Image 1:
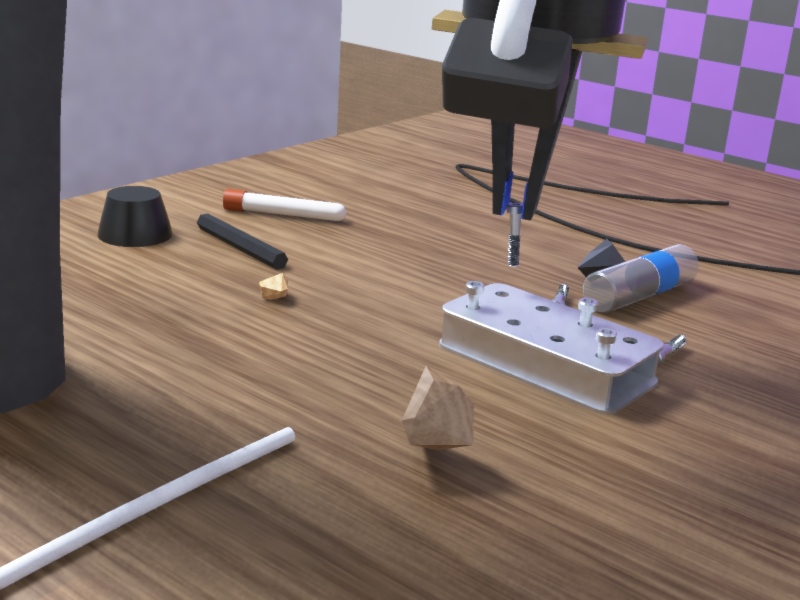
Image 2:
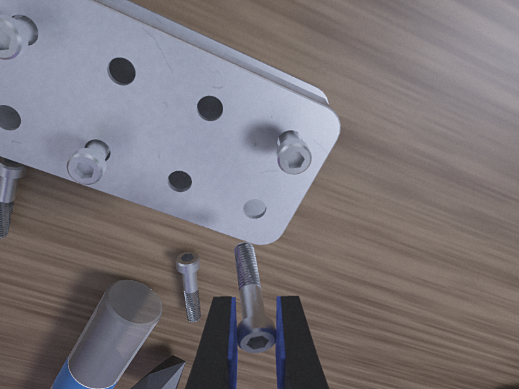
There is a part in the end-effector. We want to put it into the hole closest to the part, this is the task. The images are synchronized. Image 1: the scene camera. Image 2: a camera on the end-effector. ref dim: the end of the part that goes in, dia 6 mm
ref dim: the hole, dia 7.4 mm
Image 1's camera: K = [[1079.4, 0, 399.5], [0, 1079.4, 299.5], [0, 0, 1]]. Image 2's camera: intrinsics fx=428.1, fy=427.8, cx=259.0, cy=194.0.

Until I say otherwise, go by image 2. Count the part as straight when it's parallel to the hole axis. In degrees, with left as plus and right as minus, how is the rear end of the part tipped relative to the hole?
-5°

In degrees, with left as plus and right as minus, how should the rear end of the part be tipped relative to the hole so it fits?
+5°

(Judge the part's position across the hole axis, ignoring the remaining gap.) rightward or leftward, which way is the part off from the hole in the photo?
leftward

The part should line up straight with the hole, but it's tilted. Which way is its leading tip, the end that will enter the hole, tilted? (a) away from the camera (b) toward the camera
b

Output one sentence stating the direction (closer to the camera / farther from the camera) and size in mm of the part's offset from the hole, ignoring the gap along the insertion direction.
The part is 4.2 mm farther from the camera.
